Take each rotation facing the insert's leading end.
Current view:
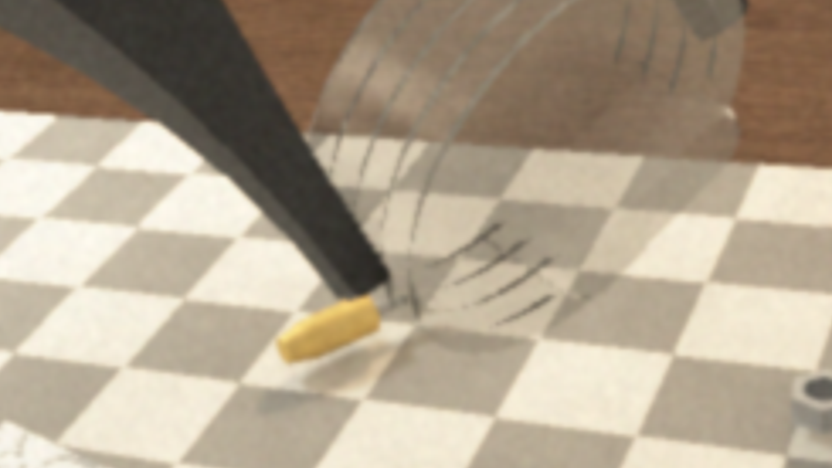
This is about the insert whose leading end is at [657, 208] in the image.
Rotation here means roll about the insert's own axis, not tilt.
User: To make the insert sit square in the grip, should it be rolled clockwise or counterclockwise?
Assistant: Clockwise
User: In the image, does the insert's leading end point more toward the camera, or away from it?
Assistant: Toward
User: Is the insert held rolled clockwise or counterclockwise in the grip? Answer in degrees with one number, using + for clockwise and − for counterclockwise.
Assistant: -12
